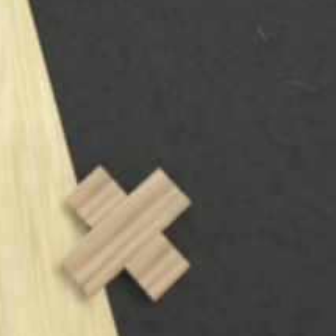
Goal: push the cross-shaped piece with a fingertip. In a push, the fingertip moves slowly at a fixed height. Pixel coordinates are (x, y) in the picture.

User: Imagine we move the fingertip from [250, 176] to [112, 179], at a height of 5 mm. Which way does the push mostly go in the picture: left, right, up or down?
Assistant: left

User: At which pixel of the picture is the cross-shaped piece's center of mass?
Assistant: [126, 231]

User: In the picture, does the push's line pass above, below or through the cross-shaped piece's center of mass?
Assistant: Above it

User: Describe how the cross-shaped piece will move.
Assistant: It slides, and turns counterclockwise by about 35° (seen from above).
